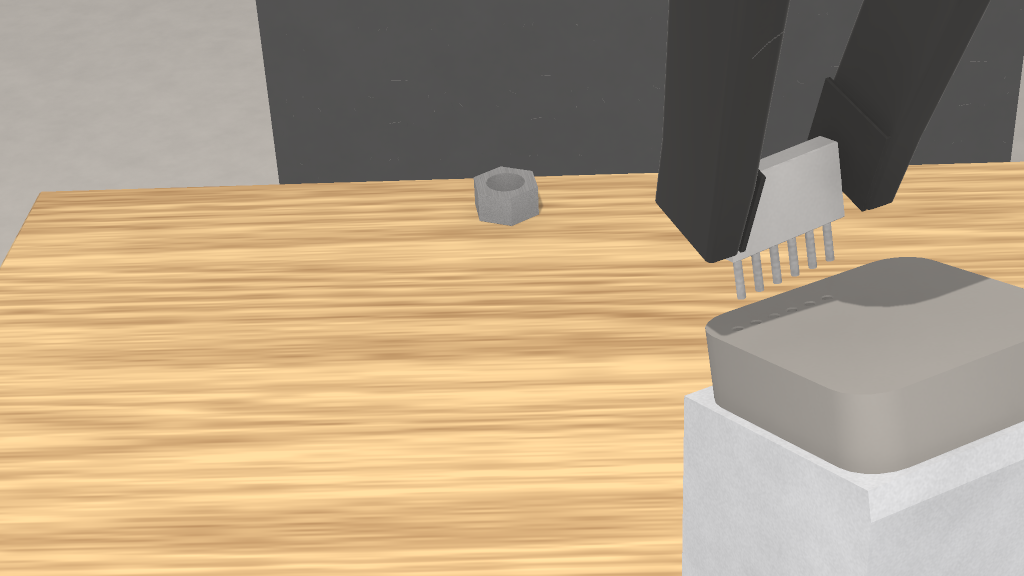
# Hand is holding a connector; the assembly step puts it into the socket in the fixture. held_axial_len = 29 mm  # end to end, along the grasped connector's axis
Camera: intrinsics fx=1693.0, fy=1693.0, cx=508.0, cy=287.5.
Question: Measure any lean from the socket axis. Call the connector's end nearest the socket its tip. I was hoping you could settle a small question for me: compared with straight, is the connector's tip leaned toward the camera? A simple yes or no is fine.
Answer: No
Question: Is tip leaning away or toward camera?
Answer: away
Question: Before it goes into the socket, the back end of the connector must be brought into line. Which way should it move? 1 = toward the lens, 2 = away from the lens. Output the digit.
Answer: 2
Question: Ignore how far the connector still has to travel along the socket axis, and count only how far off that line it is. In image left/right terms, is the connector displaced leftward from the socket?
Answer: No
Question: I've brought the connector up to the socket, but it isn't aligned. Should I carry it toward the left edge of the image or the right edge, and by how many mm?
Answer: The left edge, 1.7 mm
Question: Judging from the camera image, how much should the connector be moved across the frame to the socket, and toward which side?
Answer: 1.7 mm toward the left
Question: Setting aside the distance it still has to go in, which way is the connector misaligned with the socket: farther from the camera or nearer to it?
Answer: Nearer
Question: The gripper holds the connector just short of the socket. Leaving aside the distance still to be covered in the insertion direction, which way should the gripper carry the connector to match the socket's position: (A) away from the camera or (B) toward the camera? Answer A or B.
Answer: A
